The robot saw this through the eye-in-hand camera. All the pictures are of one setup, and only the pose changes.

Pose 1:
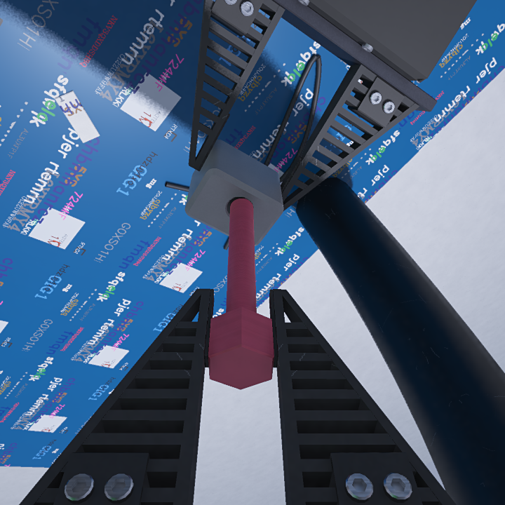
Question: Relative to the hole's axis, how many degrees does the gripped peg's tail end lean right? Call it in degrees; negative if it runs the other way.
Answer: 0
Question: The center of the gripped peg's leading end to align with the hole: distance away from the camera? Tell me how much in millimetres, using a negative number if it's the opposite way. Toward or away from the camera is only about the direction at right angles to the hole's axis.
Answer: +3
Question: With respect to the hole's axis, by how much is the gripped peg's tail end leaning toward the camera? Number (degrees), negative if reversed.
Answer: -3

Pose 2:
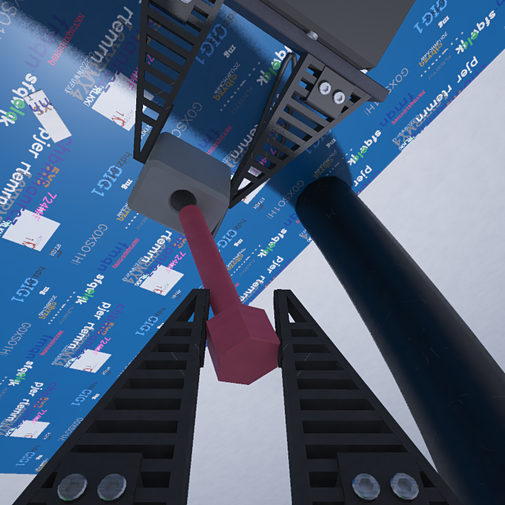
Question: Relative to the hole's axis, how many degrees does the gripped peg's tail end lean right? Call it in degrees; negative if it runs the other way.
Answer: +17
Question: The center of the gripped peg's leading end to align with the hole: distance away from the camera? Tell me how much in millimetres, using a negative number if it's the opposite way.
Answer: -4

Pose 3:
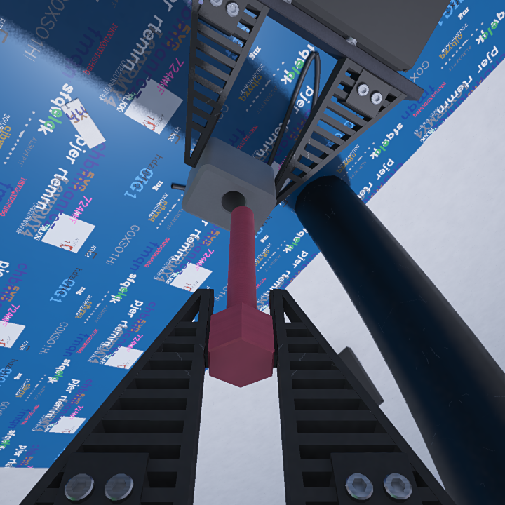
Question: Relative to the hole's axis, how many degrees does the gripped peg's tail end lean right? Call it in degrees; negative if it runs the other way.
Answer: 0
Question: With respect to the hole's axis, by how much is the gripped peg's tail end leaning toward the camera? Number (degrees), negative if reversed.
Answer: +1

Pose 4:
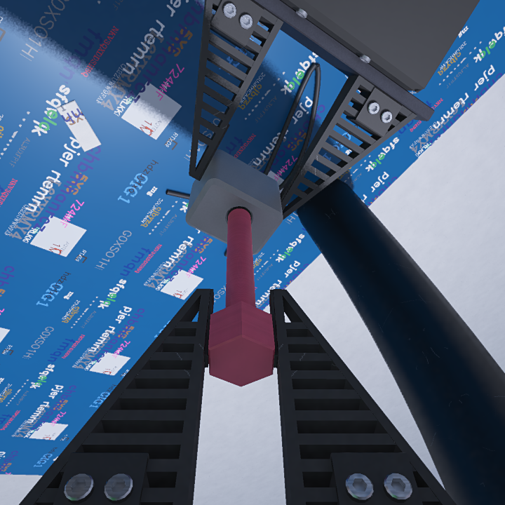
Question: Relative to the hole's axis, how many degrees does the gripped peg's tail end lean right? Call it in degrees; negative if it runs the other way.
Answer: +1
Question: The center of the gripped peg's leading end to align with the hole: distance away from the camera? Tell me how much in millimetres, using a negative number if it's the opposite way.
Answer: +2
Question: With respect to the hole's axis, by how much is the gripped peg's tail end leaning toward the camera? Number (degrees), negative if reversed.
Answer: +1

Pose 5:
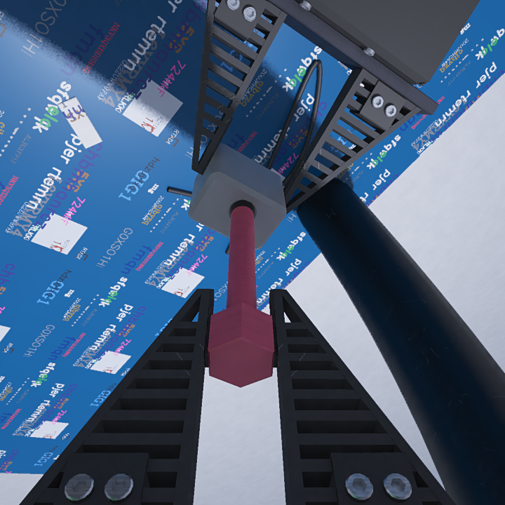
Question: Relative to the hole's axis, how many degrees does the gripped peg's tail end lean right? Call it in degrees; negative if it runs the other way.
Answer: 0
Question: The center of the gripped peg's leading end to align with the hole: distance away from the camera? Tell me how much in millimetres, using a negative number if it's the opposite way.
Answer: 0
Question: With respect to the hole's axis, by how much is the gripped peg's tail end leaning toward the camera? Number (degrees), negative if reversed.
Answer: 0

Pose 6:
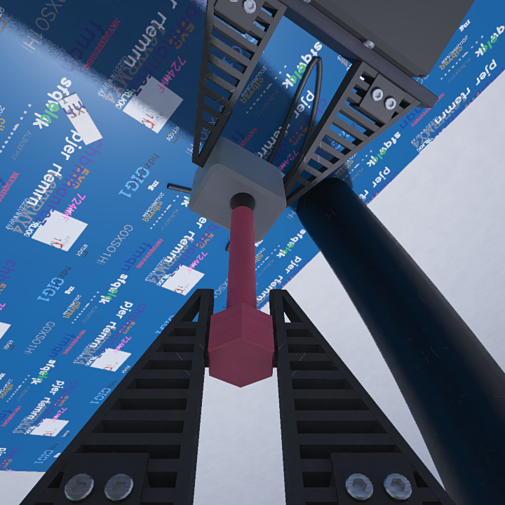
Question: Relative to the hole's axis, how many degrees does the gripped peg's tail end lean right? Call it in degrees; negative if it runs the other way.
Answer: 0
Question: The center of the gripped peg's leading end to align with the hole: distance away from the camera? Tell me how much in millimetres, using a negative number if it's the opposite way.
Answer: -3
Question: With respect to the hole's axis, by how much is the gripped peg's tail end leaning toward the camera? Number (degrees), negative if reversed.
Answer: 0

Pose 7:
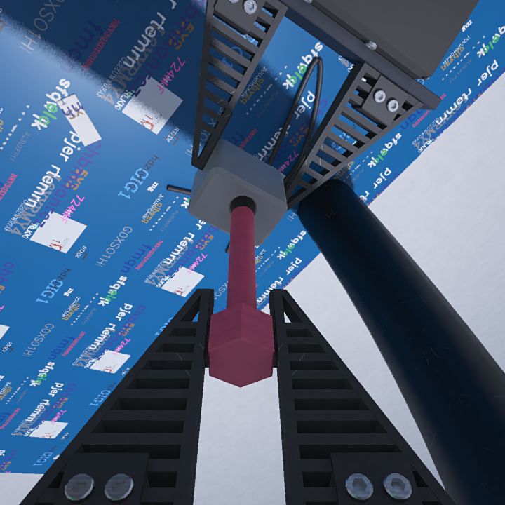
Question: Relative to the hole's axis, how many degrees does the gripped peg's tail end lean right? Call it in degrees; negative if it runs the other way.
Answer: 0
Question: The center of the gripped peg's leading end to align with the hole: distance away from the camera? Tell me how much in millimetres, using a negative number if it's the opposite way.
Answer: -3
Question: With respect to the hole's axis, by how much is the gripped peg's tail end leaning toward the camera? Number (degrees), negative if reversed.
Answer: 0

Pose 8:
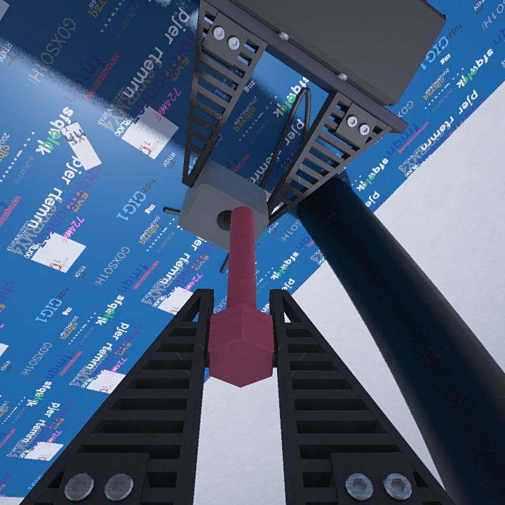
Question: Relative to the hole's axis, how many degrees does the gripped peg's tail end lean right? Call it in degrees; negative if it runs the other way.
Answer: 0
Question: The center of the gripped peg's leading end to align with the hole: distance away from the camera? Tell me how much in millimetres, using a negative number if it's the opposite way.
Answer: +11
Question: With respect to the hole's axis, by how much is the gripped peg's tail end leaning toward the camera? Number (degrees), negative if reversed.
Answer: -3
